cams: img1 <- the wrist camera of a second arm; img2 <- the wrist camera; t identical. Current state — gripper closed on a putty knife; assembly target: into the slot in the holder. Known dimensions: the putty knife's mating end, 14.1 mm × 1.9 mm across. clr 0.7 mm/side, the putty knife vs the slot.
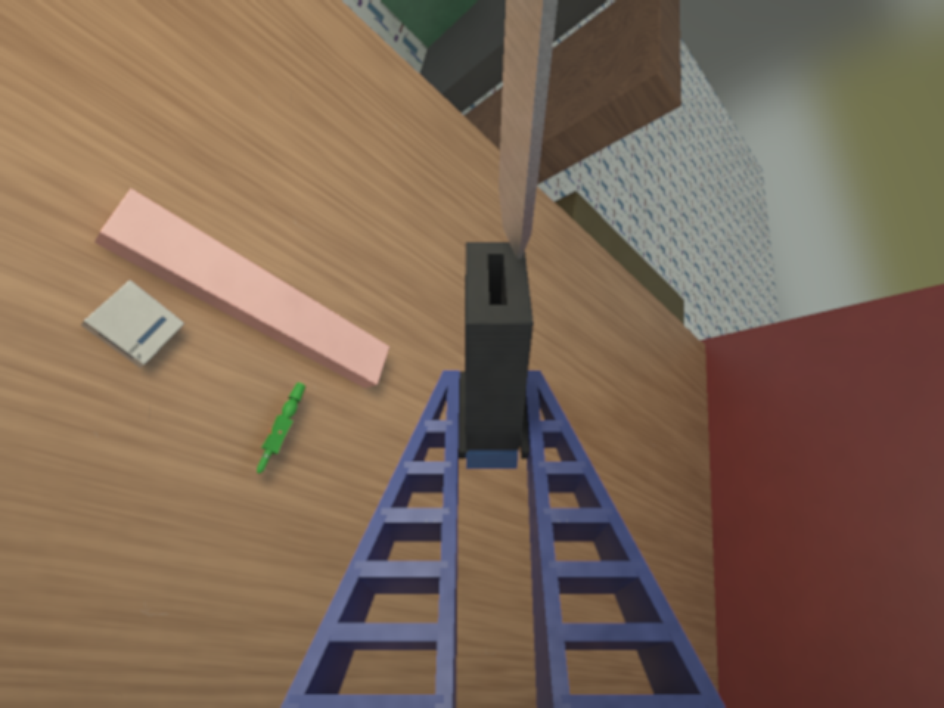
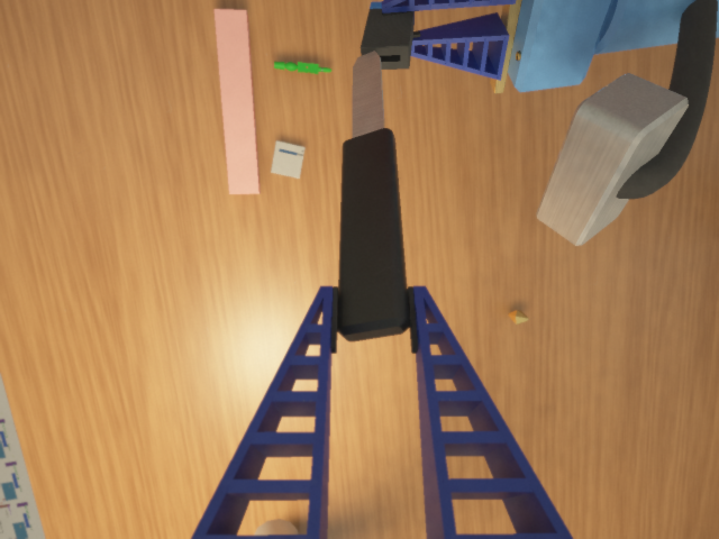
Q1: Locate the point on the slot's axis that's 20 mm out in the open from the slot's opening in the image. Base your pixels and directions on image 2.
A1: [381, 81]

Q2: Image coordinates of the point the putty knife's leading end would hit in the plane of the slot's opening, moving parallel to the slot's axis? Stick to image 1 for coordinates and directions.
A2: [511, 249]

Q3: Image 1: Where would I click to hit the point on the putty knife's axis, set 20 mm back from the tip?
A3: [518, 152]

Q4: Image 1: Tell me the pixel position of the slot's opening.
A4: [496, 278]

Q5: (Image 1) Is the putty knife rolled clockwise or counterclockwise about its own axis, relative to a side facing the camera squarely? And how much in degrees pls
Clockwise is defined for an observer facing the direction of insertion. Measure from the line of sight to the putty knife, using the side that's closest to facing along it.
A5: counterclockwise, 21°

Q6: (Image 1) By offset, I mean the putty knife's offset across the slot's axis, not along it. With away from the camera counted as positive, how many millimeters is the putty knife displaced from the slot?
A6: 9.2 mm

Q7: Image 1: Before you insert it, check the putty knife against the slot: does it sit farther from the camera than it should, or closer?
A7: Farther

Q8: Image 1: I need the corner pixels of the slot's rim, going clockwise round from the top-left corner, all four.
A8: [487, 253], [503, 253], [507, 305], [489, 305]

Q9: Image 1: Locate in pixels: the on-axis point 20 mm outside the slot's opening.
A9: [501, 179]

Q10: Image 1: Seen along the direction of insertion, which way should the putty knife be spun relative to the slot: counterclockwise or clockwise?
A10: It should be spun clockwise.

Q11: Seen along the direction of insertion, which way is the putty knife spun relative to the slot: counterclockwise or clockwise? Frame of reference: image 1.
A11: It's spun counterclockwise.

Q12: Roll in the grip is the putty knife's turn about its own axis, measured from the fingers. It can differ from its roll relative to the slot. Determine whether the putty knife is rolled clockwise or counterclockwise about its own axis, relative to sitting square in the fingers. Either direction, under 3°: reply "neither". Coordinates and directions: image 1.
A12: counterclockwise

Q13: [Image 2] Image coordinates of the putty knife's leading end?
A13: [366, 54]

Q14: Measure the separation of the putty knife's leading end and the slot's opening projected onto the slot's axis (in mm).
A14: 1.7 mm

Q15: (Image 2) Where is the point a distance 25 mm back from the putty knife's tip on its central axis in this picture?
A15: [367, 84]

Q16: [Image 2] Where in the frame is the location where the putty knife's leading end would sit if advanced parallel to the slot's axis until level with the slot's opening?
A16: [366, 53]

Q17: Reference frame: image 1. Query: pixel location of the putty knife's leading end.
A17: [512, 242]

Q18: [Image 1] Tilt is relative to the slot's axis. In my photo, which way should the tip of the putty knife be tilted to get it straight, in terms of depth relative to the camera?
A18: Toward the camera

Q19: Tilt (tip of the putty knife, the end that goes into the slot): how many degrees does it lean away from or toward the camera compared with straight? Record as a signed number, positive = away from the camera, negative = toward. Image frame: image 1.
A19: 8°

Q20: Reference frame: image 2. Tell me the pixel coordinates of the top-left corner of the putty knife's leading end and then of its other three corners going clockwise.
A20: [357, 57], [374, 50], [375, 52], [358, 59]

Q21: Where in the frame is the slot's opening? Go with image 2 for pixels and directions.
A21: [385, 58]

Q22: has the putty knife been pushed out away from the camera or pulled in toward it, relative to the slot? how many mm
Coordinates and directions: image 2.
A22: pulled in toward the camera, 0.7 mm

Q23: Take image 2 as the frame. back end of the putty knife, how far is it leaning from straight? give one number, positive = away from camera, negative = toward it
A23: -2°

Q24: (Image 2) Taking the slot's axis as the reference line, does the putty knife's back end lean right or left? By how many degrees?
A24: right, 7°

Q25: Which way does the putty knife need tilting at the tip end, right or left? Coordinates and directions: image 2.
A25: Right
